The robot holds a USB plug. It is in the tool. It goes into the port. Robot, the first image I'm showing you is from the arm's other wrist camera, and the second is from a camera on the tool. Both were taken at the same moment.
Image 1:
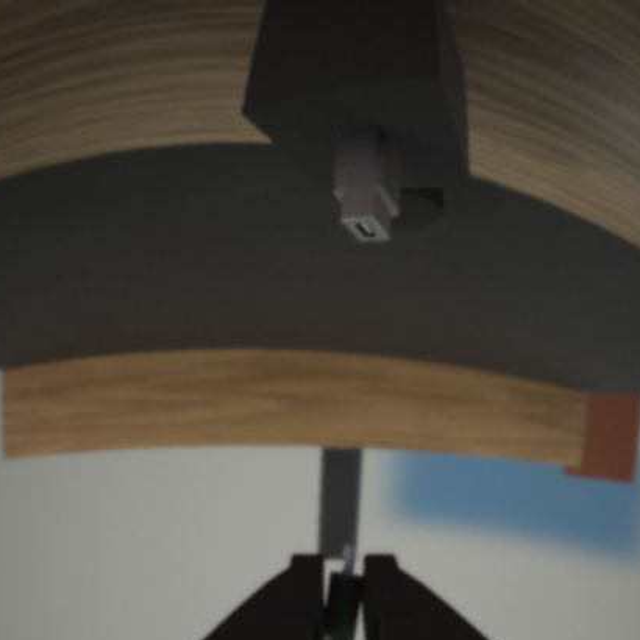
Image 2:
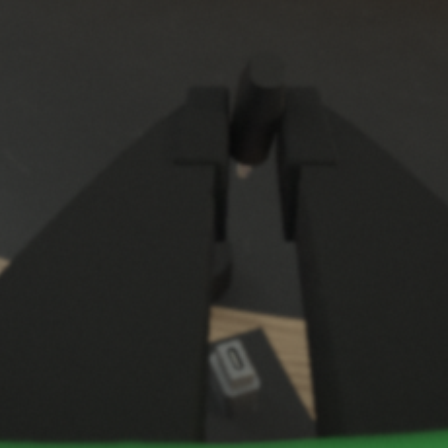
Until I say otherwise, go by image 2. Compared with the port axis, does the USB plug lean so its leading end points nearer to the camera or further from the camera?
further

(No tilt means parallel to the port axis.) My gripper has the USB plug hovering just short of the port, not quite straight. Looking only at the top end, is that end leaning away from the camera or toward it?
Toward the camera.

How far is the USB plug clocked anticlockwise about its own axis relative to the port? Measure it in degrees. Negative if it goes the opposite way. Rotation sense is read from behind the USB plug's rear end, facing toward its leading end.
-22

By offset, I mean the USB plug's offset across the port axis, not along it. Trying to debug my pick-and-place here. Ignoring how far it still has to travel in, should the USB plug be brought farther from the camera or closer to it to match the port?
Closer
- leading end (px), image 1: [351, 545]
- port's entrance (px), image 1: [366, 230]
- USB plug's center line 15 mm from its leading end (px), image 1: [342, 605]
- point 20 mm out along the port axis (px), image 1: [362, 307]
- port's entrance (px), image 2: [235, 358]
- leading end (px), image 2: [243, 162]
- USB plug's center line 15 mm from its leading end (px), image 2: [254, 117]
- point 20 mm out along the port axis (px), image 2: [237, 323]
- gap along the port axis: 77.3 mm
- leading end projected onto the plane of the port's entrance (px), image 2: [233, 354]
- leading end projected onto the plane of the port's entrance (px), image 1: [368, 233]
